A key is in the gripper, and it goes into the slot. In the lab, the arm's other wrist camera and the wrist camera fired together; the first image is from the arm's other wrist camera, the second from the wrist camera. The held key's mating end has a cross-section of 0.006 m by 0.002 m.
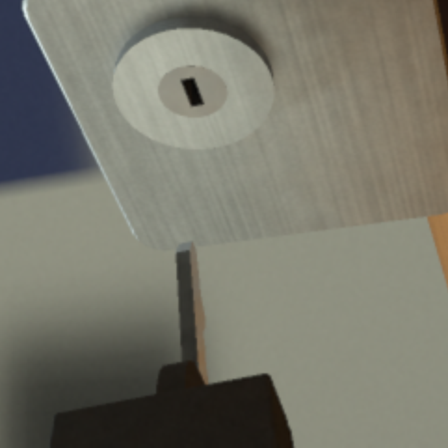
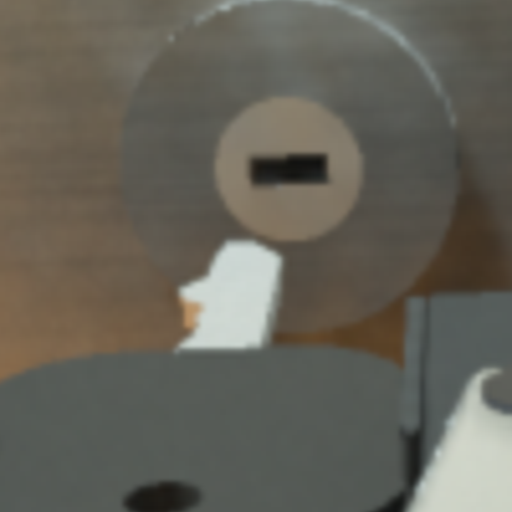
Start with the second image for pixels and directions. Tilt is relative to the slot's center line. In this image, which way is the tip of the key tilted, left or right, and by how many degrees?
Left, 2 degrees

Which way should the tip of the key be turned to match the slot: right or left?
Right

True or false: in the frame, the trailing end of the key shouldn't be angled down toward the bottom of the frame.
True

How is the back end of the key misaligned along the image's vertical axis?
Tilted down

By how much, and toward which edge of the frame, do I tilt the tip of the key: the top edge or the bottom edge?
6° toward the bottom edge
